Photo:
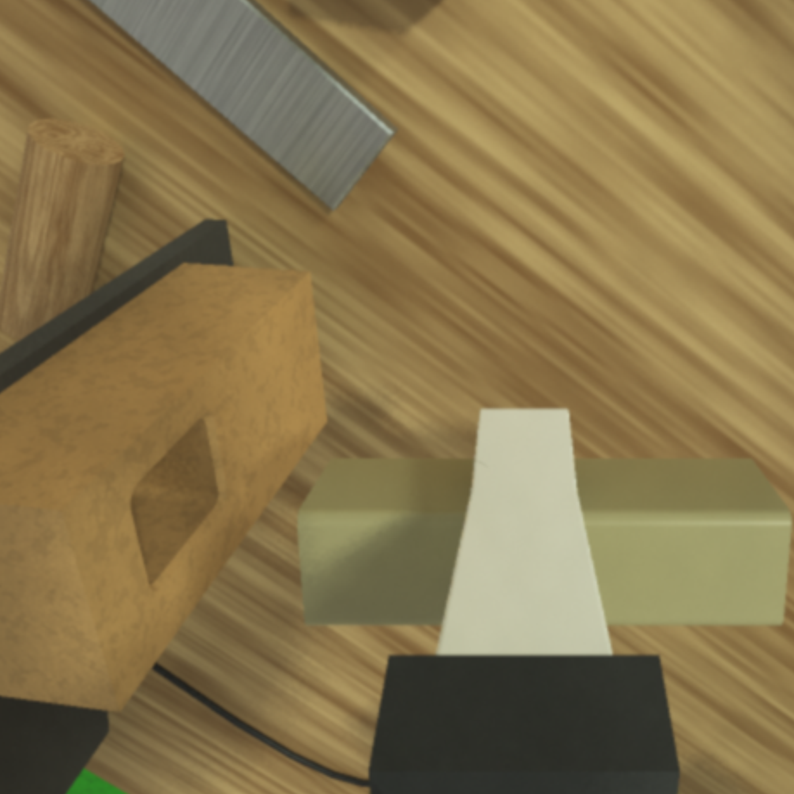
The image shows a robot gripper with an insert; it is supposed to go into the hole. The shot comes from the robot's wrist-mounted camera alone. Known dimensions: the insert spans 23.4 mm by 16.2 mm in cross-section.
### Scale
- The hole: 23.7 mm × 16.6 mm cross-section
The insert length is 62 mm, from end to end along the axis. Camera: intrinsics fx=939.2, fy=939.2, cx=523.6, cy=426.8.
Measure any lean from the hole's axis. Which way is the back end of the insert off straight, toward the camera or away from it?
Away from the camera, by 7°.
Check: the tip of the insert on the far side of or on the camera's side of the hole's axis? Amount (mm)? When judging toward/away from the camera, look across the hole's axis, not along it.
9.9 mm to the camera's side
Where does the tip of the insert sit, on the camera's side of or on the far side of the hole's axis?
Camera's side
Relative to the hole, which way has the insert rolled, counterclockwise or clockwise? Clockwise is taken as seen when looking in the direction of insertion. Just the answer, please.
Clockwise
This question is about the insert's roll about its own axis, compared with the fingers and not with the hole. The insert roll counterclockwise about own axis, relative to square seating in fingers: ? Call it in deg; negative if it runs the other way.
-13
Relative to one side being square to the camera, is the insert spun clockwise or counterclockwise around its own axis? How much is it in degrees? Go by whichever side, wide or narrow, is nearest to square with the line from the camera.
23° counterclockwise
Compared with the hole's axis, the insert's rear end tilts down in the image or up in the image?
Up
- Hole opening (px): [183, 498]
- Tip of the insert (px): [320, 536]
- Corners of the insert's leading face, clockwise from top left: [333, 455], [339, 555], [305, 631], [296, 513]
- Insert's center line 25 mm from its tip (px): [500, 536]
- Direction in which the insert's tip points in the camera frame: [-1.00, 0.00, 0.00]
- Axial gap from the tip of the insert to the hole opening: 25.8 mm
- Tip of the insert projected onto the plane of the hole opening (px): [146, 518]
